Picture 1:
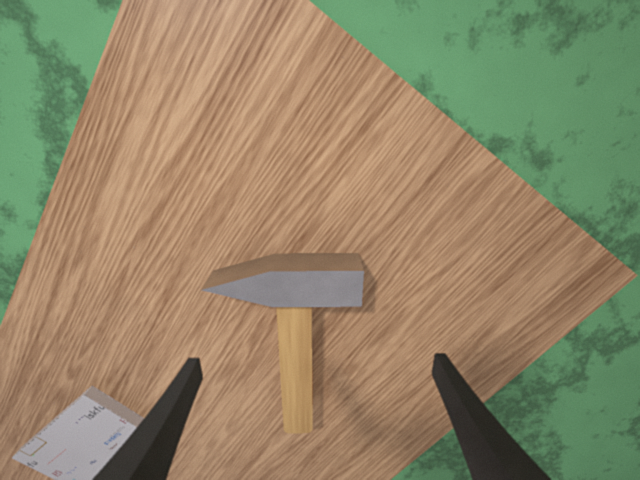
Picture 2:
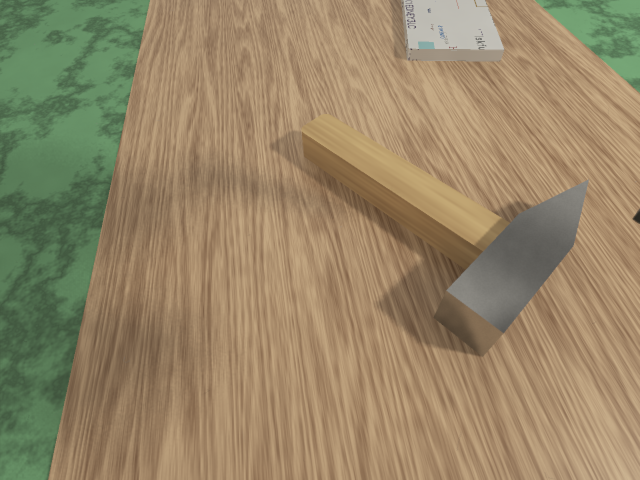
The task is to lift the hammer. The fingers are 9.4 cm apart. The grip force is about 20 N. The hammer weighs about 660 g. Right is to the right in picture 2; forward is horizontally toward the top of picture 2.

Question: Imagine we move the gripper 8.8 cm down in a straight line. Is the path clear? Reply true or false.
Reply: true
